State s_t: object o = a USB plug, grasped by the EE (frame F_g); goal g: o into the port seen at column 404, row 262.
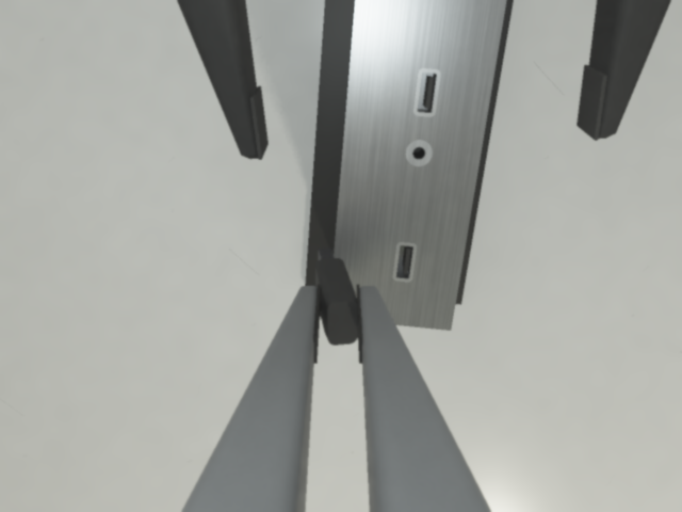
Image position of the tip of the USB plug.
(324, 263)
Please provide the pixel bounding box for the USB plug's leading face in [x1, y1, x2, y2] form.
[317, 247, 331, 279]
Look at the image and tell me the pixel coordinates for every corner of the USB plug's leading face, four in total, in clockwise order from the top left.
(317, 248), (331, 247), (331, 278), (318, 279)
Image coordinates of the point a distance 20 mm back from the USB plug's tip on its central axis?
(333, 291)
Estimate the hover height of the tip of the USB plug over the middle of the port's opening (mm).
3.1
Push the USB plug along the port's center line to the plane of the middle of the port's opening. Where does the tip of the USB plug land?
(325, 260)
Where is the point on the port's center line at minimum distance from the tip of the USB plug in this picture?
(405, 265)
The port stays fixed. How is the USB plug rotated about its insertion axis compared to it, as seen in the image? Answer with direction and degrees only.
counterclockwise 5 degrees
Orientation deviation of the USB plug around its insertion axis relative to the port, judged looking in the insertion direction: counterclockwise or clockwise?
counterclockwise
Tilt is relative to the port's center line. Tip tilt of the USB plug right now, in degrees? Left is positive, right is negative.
+12°
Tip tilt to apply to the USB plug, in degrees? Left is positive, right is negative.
-12°
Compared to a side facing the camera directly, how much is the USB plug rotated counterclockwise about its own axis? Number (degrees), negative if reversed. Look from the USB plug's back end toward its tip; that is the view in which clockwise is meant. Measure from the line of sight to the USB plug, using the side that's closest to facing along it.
-14
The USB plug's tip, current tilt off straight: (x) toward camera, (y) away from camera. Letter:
x
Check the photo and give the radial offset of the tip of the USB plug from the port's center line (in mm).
27.8
